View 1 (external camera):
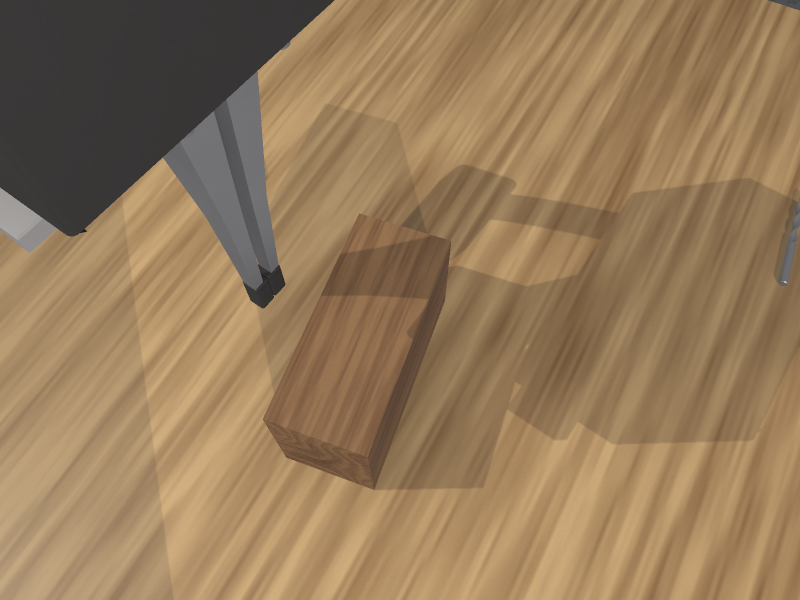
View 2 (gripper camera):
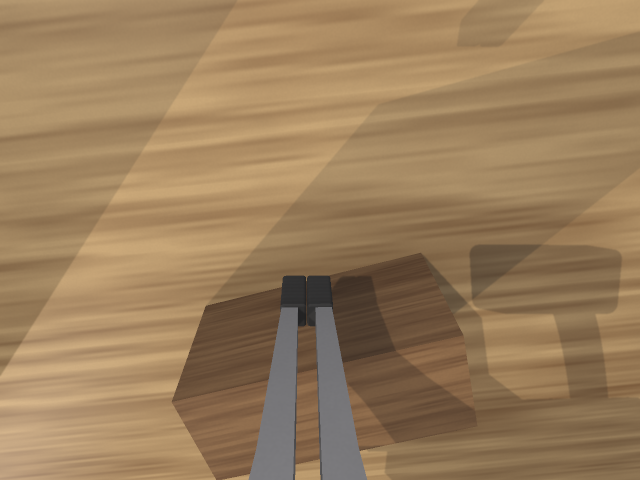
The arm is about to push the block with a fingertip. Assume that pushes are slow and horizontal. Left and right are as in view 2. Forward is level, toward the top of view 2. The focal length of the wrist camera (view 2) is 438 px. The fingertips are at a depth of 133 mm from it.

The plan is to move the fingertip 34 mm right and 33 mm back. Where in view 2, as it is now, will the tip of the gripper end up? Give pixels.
(408, 366)

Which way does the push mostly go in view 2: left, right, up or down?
right

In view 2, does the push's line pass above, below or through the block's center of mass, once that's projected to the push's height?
Above it

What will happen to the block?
It slides, and turns clockwise by about 25° (seen from above).
